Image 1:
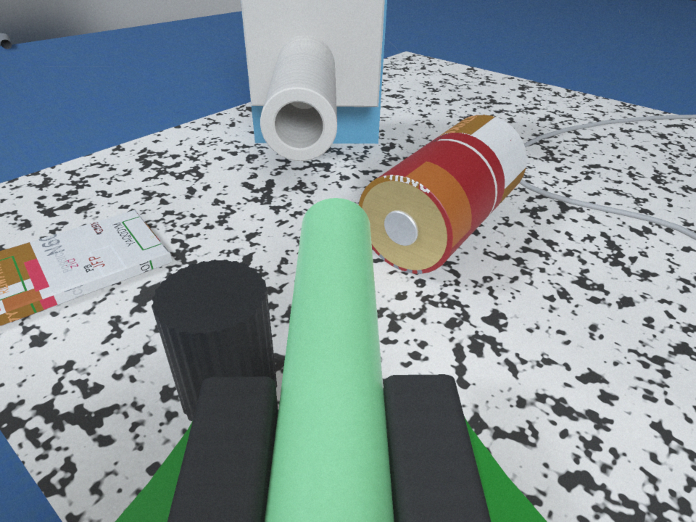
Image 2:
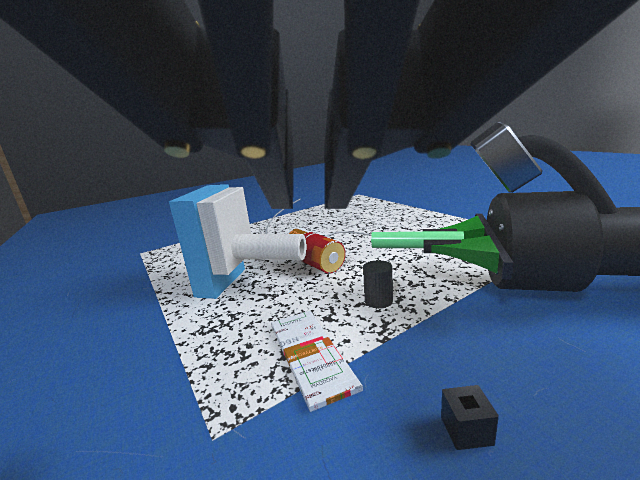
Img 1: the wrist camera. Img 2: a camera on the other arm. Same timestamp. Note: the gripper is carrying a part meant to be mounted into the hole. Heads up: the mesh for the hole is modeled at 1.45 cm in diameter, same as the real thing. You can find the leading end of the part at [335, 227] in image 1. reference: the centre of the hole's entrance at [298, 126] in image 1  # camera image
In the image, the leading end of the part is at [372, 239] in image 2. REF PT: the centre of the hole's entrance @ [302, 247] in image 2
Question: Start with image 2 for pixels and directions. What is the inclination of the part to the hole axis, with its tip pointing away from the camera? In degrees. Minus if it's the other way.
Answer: 1

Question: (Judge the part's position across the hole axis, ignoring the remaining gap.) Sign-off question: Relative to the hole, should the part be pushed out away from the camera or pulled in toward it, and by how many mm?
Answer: In toward the camera, 8 mm

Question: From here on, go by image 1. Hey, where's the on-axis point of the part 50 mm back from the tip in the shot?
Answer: [331, 456]

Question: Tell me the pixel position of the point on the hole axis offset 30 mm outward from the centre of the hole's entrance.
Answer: [293, 172]

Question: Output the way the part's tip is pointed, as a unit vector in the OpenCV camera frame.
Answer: [-0.01, -0.60, 0.80]

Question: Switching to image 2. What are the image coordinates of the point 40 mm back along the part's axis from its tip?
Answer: [422, 240]

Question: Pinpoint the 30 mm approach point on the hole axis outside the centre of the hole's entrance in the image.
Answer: [336, 247]

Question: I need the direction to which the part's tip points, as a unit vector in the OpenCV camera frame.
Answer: [-0.95, 0.00, 0.30]

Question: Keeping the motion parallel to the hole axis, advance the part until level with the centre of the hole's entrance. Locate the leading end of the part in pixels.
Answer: [305, 239]

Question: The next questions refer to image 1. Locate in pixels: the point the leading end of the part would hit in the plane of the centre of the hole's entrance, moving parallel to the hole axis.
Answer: [333, 117]
